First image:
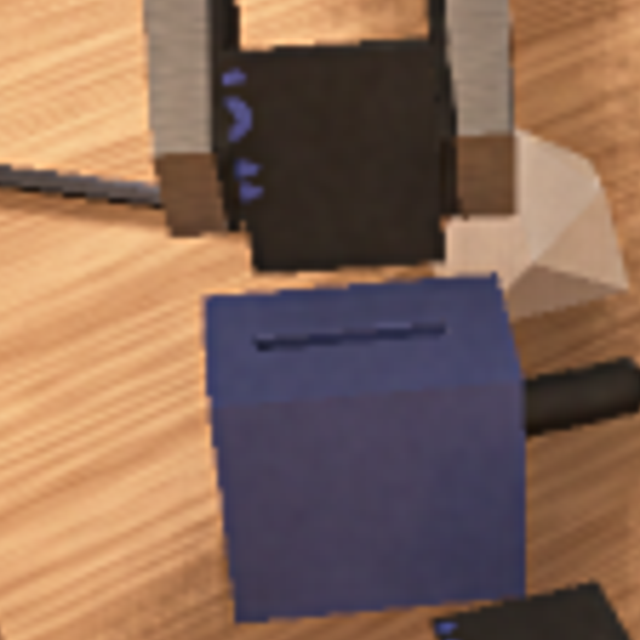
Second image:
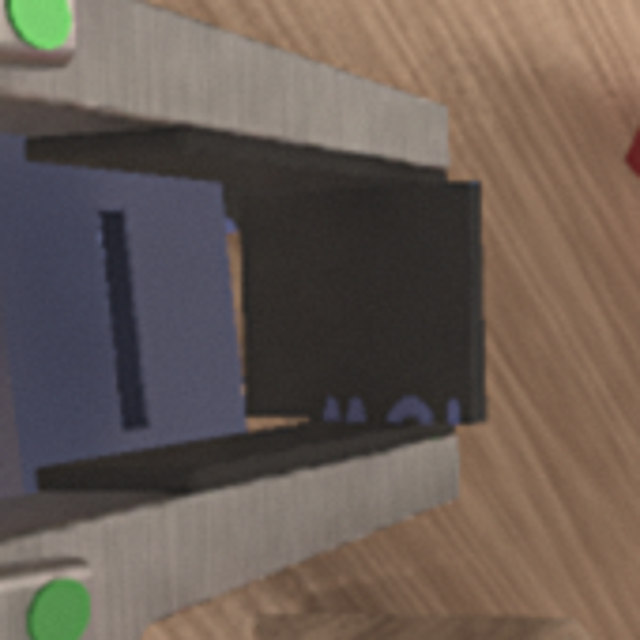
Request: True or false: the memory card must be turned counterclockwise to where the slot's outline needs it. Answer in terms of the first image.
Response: True
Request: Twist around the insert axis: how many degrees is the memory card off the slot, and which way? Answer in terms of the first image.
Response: 4°, clockwise
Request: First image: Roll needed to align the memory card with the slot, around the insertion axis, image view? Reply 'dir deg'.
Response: ccw 4
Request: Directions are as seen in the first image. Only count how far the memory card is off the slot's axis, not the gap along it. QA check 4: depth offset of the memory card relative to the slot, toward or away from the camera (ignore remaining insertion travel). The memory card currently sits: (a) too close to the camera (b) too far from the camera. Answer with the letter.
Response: a
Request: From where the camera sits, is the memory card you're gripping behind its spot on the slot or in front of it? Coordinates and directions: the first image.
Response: In front
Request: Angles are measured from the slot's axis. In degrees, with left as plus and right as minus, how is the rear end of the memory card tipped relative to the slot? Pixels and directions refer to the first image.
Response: +2°
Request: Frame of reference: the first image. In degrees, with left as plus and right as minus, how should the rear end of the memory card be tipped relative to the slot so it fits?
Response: -2°
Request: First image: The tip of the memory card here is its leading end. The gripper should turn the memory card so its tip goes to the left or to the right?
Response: So the tip goes to the left.
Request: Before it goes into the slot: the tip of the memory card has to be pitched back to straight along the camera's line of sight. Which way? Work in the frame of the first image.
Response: Toward the lens
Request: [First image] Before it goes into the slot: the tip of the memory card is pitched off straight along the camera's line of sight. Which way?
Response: Away from the lens
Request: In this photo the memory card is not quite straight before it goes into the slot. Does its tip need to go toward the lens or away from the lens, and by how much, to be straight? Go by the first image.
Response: Toward the lens, 6°
